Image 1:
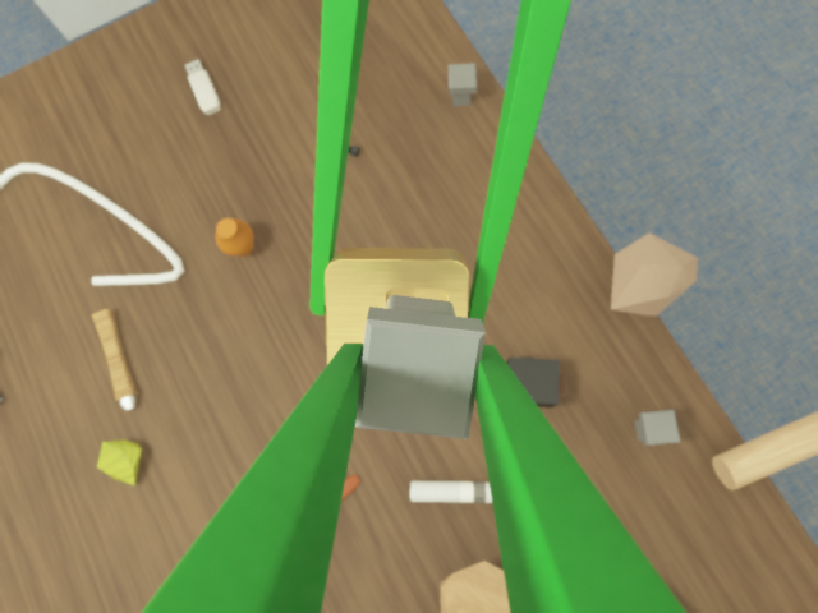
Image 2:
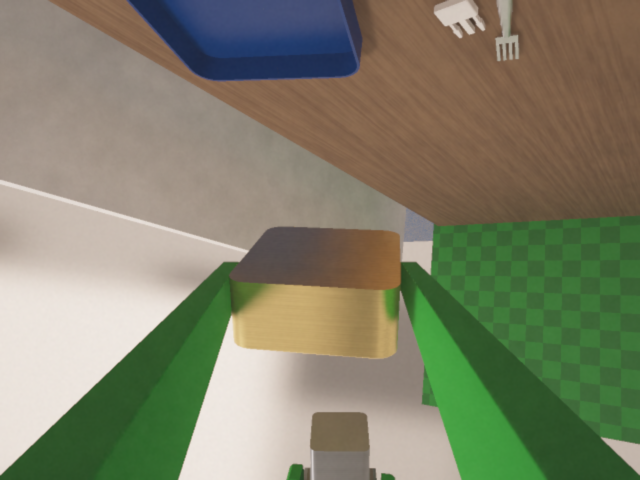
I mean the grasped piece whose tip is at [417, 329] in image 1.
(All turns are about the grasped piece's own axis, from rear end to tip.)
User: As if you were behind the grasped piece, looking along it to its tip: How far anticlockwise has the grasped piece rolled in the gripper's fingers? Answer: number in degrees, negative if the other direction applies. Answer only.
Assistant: -6
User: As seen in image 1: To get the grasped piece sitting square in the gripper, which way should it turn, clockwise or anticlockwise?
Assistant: Anticlockwise
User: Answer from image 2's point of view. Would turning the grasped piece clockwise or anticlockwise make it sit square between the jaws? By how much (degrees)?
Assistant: 6° clockwise
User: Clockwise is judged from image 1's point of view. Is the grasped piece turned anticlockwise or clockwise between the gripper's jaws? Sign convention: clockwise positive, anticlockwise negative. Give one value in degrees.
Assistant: 6
